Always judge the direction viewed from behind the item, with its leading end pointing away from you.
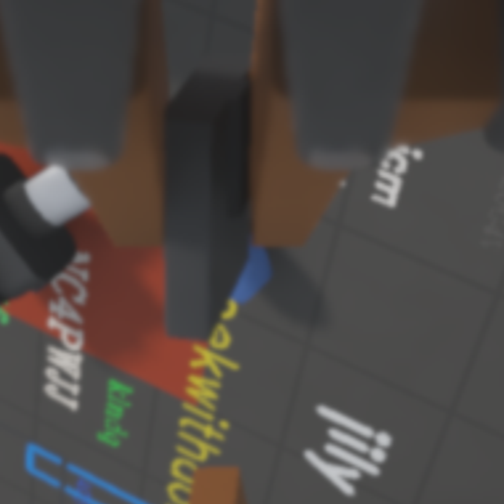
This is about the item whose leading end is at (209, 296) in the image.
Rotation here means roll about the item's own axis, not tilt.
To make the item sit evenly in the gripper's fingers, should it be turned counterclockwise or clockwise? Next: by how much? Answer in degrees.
Counterclockwise, 13°
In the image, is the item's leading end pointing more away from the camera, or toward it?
Away
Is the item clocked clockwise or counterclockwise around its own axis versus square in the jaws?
Clockwise
